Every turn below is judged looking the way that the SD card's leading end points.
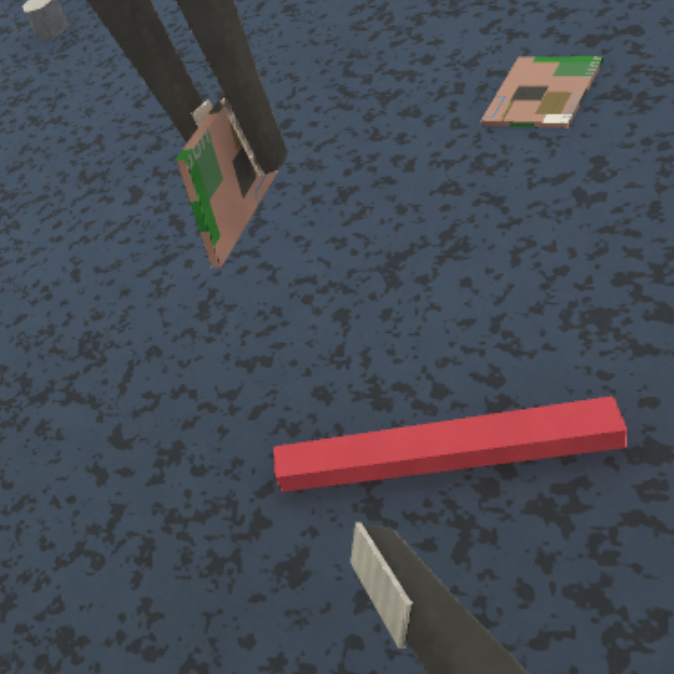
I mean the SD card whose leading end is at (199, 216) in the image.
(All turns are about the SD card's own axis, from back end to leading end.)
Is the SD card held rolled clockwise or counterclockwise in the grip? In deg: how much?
counterclockwise, 19°
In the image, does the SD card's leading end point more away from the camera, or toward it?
toward
